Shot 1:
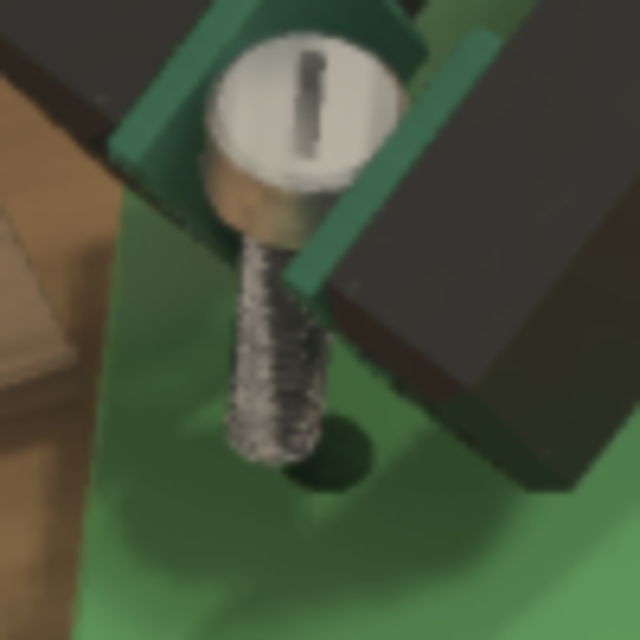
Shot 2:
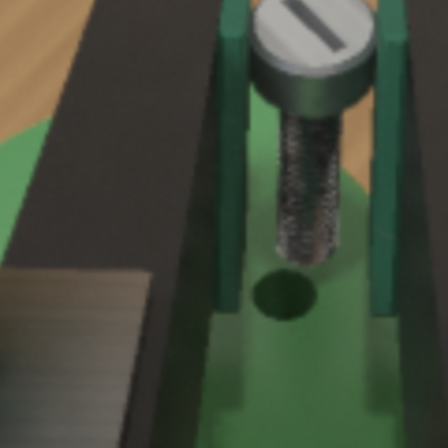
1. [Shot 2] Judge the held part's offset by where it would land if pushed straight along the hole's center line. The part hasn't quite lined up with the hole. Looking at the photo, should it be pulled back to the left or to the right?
It should be pulled back to the left.
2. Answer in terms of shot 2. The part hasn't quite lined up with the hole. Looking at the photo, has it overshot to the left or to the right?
It has overshot to the right.
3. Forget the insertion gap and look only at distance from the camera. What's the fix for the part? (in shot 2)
Move it toward the camera.
